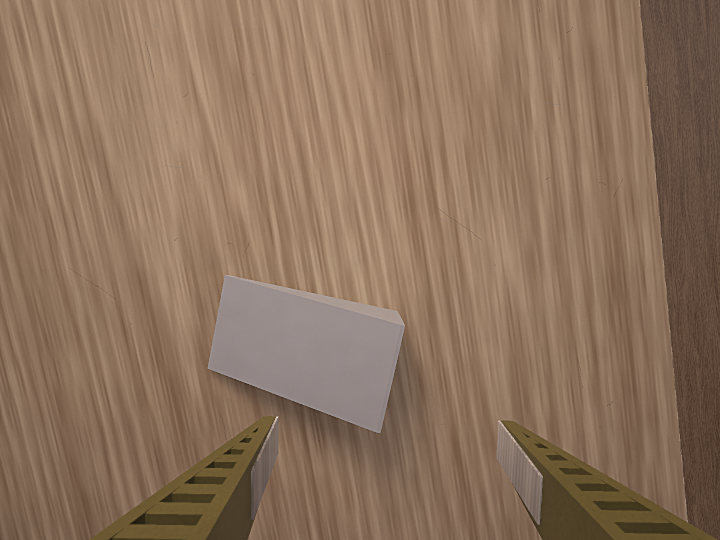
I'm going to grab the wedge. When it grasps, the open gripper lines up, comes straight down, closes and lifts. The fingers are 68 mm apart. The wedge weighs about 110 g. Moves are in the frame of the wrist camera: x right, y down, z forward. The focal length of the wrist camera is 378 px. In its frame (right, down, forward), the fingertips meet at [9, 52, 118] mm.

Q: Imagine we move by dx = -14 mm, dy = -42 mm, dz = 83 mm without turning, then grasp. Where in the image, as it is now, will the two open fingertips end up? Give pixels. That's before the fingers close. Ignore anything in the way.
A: [285, 287] and [413, 290]

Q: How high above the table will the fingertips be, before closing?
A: 21 mm

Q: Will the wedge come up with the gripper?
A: No.

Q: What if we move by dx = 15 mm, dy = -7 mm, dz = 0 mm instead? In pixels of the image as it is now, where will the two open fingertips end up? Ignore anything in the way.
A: [325, 412] and [543, 416]

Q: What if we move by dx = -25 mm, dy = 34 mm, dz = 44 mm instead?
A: [242, 469] and [401, 472]

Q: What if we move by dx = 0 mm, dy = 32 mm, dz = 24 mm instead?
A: [292, 491] and [473, 494]

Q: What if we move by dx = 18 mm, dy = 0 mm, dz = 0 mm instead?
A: [335, 435] and [554, 439]

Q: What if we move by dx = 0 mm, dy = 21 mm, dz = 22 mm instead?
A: [291, 466] and [475, 470]
